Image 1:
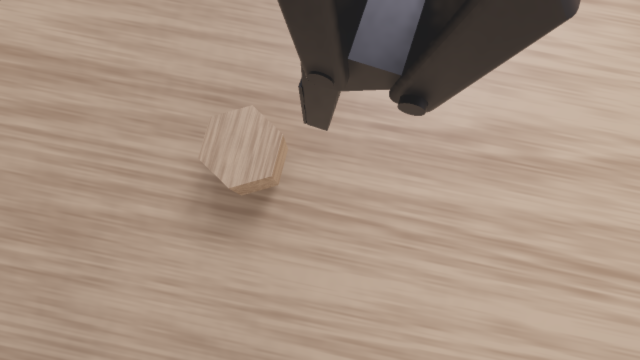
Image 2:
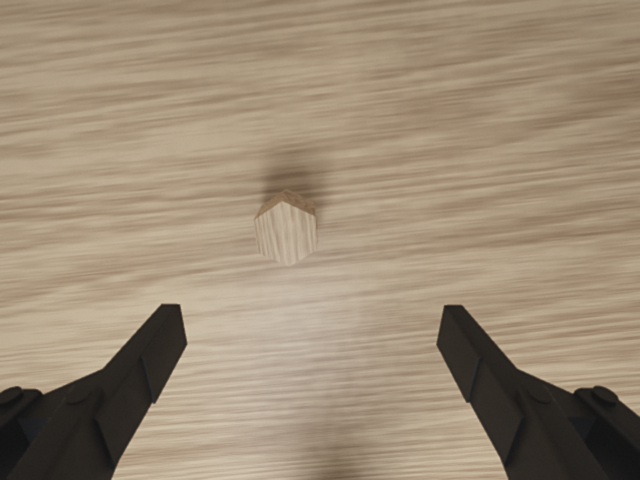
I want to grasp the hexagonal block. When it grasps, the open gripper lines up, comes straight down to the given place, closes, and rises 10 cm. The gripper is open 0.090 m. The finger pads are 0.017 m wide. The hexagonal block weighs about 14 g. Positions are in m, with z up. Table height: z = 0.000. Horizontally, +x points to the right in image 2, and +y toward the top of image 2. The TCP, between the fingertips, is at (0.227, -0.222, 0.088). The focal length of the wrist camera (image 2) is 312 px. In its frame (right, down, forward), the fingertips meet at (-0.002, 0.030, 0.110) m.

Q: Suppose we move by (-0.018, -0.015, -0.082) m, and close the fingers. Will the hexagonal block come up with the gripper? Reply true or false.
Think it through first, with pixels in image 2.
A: Open fingertips: (211, 259) and (358, 260)
Their height above the table: 0.006 m
Way in: clear.
The fingers overlap it by 0.020 m from their tips.
They only catch its edge, so the first finger pushes it aside.
Answer: false

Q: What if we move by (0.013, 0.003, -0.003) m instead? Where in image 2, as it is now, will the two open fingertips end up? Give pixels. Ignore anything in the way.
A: (223, 312) and (474, 313)

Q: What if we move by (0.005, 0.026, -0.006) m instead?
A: (193, 250) and (459, 252)
